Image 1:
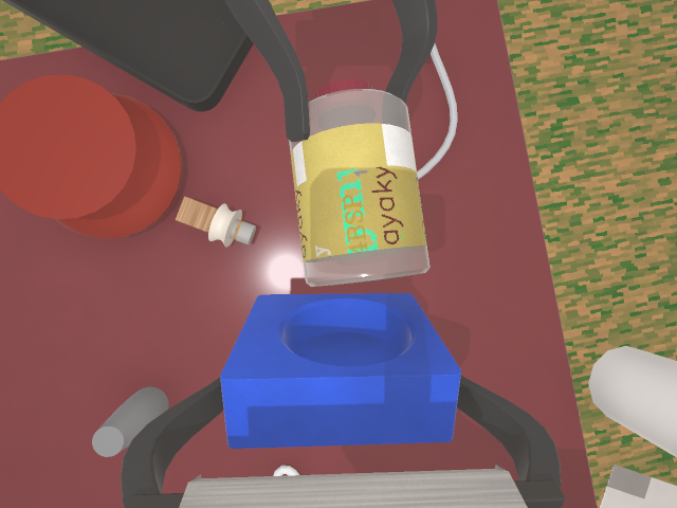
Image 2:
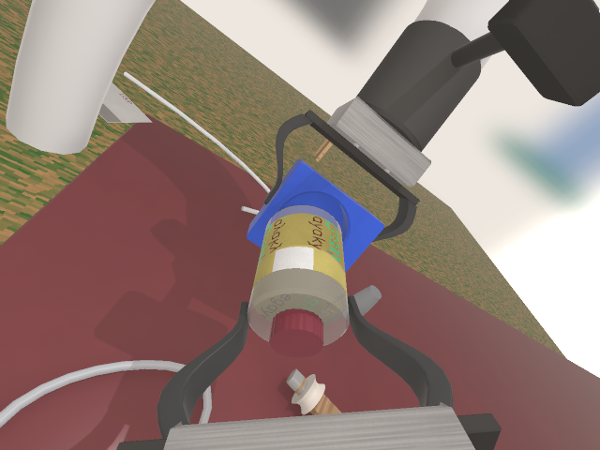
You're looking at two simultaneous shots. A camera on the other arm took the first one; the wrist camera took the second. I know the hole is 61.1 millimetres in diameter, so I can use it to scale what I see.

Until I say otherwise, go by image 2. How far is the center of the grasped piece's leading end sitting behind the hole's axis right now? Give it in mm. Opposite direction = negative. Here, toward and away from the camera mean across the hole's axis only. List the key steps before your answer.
Image 2: leading end at (303, 234), hole at (312, 228)
Image 1: leading end at (367, 279), hole at (346, 325)
Let g be the gap along the axis, d the offset away from image 2's camera, and s the offset to the right in image 2
s ≈ -8.3 mm
In image 2 it looks 2.2 mm out along the axis: 0.35 g + 0.94 d + 0.04 s = 2.2
In image 1 it looks 21.7 mm out along the axis: 0.88 g + 0.27 d - 0.39 s = 21.7
Solving: g = 22.8 mm, d = -5.8 mm
Final answer: -5.8
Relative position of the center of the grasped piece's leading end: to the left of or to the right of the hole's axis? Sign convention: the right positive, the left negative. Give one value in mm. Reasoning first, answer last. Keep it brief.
Leading end at (303, 234), hole at (312, 228)
Gap along the axis ≈ 22.6 mm
Pushed straight in, it lands at (301, 225)
Its miss has a component of 9.9 px to the left
Scale that way ≈ 1.19 px/mm
Offset = 9.9 / 1.19 = 8.3 mm
Final answer: -8.3
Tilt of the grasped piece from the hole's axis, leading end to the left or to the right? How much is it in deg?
11 degrees right
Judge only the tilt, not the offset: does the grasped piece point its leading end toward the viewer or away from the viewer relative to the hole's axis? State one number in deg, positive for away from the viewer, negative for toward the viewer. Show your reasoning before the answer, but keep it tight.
Leading end at (303, 234)
50 mm back along its center line: (300, 285)
If it were straight, that would be at (309, 263)
The difference has a component of 21.5 px away from the viewer
At about 1.44 px/mm, that's 21.5 / 1.44 = 14.9 mm
Its tail end leans asin(14.9 / 50) = 17° that way, so its leading end points toward the viewer
Final answer: -17
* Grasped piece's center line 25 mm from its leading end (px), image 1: (360, 226)
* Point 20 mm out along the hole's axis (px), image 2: (315, 237)
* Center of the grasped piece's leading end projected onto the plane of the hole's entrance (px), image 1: (366, 322)
